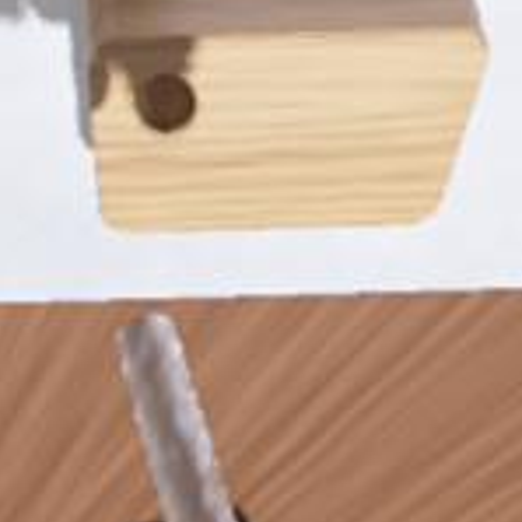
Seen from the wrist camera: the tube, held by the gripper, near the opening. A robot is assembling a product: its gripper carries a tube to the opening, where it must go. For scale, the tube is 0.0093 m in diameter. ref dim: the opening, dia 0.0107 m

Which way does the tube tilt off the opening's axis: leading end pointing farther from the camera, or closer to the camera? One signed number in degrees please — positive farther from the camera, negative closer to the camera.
-1
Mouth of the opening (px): (166, 107)
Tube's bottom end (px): (145, 336)
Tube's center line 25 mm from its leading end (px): (185, 471)
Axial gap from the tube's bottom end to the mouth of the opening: 50.8 mm
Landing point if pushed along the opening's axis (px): (138, 110)
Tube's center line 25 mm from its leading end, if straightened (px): (150, 473)
